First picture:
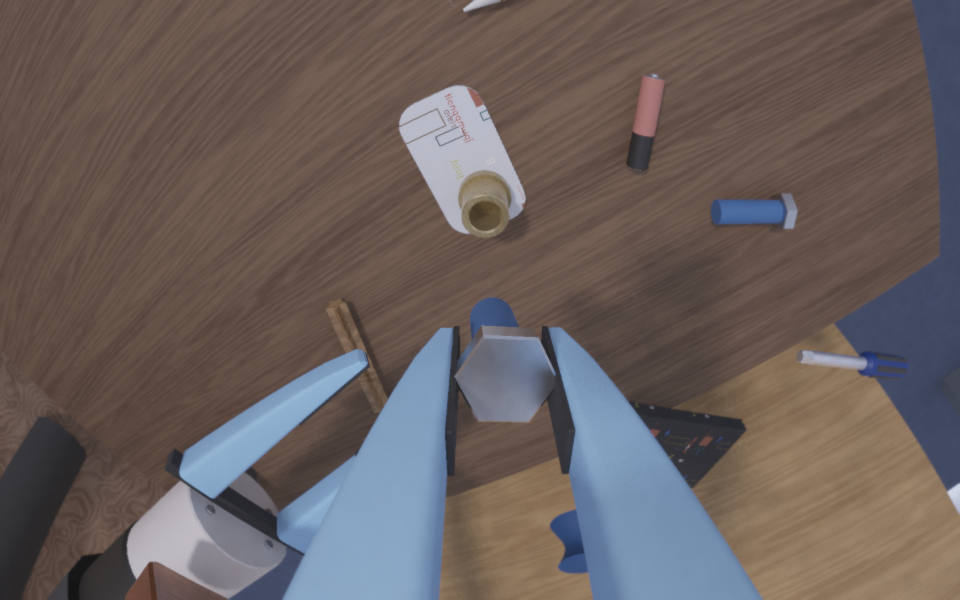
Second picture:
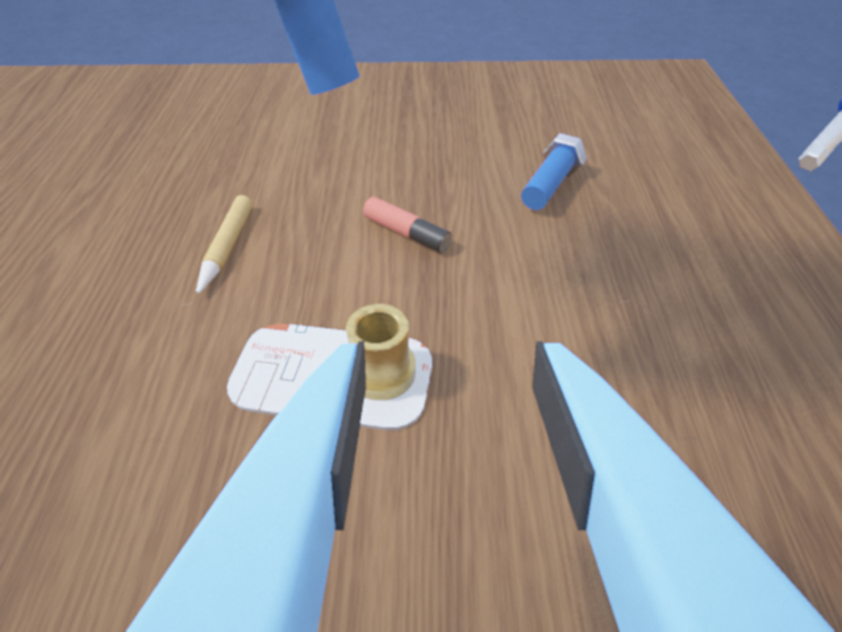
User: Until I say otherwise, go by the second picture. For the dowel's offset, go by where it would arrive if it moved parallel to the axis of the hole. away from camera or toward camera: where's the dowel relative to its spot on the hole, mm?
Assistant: away from camera, 4.6 mm
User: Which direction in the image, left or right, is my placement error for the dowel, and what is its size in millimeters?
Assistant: Left, 4.4 mm
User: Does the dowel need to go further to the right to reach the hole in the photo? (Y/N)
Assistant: Y
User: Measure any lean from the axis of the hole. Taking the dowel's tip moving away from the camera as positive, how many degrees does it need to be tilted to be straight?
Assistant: 16°
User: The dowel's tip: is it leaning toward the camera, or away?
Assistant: toward
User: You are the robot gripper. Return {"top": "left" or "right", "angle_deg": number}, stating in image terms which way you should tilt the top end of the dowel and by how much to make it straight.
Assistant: {"top": "right", "angle_deg": 15}
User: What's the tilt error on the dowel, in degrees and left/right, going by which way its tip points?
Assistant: 15° right
